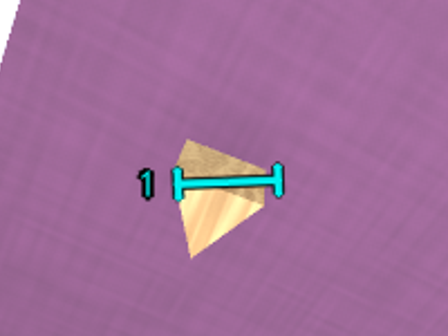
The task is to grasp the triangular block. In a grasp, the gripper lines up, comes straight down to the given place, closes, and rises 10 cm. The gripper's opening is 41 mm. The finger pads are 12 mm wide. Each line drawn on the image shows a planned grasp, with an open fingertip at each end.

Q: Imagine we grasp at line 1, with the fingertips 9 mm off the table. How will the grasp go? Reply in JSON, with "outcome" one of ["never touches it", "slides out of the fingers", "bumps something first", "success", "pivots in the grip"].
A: {"outcome": "success"}
